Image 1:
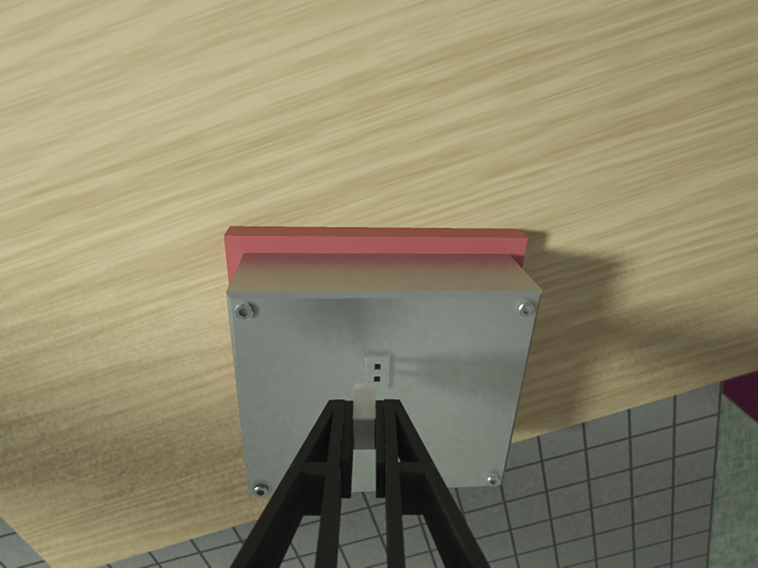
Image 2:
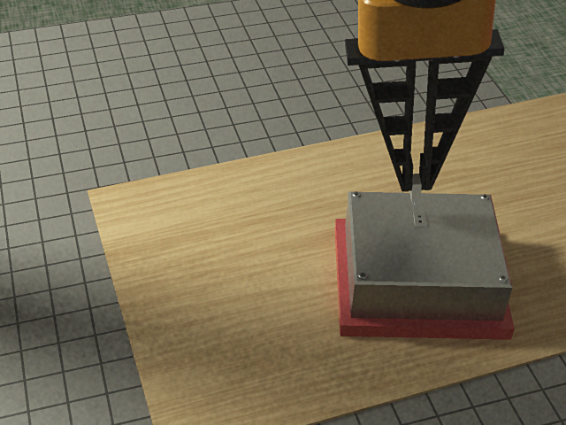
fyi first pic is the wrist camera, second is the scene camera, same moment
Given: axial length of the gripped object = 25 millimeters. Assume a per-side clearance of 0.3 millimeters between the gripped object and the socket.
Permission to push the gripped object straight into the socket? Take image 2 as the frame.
Not yet. Tilt the gripped object's back end 5° right, pivoting on its leading end. Move the gripped object 5 mm right and 3 mm to the near side. Then push it straight in.
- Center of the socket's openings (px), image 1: (377, 373)
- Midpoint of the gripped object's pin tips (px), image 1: (365, 378)
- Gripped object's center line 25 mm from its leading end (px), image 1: (364, 434)
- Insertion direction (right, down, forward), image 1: [-0.09, -0.42, 0.90]
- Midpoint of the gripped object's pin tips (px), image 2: (414, 206)
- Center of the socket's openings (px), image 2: (420, 218)
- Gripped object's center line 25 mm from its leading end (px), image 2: (415, 179)
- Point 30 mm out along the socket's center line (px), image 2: (426, 186)
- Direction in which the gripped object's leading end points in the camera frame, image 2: [0.06, 0.72, 0.69]
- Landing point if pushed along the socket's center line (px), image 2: (412, 214)
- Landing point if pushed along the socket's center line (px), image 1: (364, 364)
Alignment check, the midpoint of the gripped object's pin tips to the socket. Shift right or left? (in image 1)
Right
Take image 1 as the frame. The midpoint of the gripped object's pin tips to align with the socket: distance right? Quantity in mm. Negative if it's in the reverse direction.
4
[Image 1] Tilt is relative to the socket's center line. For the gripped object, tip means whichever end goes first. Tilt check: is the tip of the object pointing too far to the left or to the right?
right
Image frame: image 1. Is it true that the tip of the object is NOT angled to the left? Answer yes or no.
yes
